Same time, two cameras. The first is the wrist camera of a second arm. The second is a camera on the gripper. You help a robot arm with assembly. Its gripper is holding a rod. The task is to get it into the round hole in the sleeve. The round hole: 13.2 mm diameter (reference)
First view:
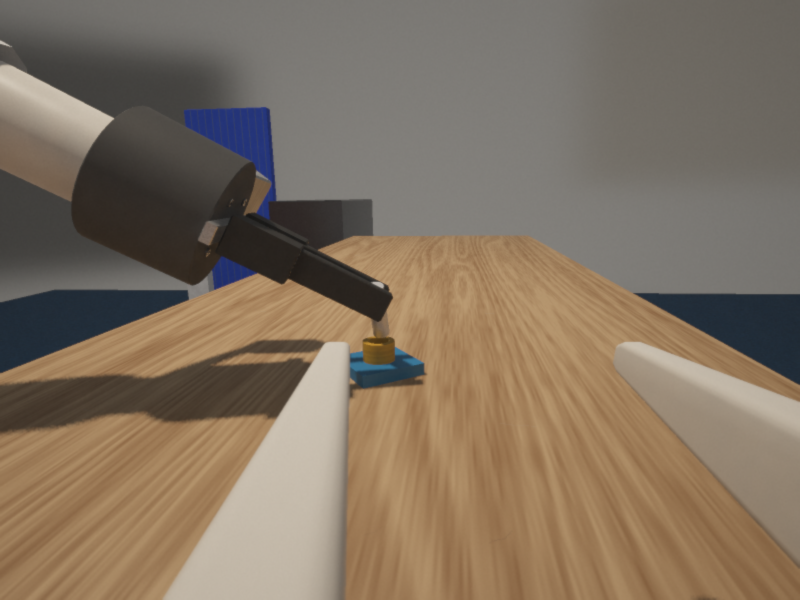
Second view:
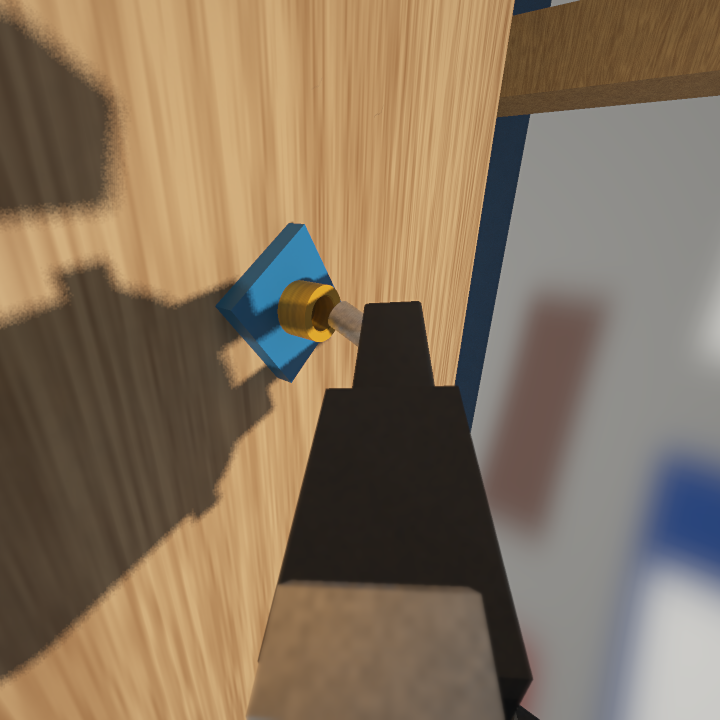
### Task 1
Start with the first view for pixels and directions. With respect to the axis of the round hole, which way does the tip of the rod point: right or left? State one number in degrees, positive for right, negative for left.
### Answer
5
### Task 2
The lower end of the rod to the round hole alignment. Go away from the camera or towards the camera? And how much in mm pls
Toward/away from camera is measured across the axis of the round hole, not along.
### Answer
0 mm
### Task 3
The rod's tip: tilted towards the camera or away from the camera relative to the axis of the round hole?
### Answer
Away
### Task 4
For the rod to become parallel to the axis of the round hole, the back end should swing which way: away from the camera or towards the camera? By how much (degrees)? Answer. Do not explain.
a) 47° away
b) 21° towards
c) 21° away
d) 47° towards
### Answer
c
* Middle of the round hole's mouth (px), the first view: (378, 340)
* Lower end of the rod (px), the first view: (381, 332)
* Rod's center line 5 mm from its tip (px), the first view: (380, 326)
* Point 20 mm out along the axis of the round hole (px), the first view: (377, 310)
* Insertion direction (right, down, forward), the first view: [0.01, 0.97, 0.22]
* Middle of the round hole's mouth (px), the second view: (324, 314)
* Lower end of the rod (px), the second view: (338, 313)
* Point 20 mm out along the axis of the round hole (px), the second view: (370, 324)
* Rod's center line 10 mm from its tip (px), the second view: (358, 328)
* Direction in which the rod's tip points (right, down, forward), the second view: [-0.74, -0.57, 0.34]
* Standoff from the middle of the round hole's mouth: 5 mm
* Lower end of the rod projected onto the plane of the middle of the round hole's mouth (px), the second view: (327, 311)
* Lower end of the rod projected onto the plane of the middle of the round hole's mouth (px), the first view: (381, 340)
